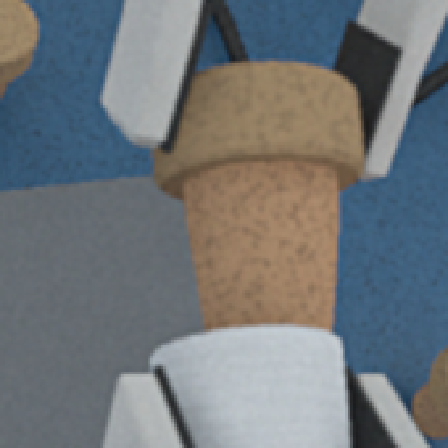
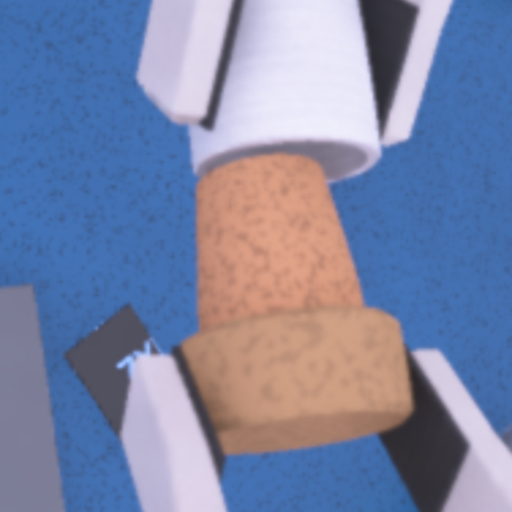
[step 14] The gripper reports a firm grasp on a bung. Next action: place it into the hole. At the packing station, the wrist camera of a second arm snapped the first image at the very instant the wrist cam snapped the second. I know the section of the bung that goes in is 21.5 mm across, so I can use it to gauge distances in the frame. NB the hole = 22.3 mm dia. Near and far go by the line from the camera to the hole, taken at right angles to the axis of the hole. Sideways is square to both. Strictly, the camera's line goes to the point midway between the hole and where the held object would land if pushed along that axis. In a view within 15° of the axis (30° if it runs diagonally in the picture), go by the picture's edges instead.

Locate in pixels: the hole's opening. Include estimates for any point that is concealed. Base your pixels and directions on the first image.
(245, 350)
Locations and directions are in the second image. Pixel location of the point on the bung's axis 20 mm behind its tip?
(282, 327)
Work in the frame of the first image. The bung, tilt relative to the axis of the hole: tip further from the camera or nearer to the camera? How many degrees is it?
7 deg further
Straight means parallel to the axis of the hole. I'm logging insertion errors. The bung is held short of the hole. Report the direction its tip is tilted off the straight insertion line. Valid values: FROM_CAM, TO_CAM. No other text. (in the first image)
FROM_CAM
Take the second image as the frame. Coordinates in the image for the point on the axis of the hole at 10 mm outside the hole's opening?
(294, 238)
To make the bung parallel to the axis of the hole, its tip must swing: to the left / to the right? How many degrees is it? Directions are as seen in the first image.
3 deg right
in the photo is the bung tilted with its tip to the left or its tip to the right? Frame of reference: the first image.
left
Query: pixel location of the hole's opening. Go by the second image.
(287, 165)
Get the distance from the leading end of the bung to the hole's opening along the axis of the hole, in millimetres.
2
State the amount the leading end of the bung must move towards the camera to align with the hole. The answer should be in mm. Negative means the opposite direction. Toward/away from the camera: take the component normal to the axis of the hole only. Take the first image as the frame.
3
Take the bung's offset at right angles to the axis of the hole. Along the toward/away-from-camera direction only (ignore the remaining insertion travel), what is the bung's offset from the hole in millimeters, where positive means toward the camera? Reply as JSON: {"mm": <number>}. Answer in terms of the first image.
{"mm": -3}
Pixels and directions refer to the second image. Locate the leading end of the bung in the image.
(259, 181)
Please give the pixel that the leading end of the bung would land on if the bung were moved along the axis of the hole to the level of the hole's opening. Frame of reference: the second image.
(257, 165)
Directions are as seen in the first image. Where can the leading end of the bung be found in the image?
(269, 337)
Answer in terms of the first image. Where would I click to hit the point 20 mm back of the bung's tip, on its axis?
(260, 192)
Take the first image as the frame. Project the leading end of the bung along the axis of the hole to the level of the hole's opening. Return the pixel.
(270, 352)
